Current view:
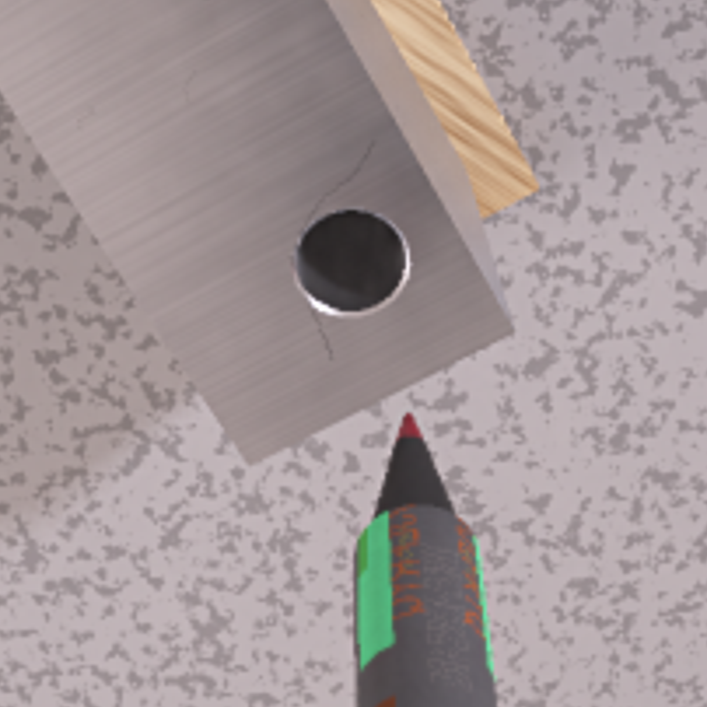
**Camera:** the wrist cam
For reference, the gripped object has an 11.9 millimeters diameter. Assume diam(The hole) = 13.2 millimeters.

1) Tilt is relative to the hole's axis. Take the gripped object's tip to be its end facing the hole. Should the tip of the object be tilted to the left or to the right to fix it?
The tip should be tilted to the left.
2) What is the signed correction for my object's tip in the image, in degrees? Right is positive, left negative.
-2.4°
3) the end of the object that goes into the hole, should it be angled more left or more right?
left
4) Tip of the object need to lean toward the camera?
No
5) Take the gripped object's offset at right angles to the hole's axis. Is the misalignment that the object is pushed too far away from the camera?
Yes
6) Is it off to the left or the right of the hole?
right
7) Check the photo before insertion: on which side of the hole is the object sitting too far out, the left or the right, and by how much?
The right, 4 mm
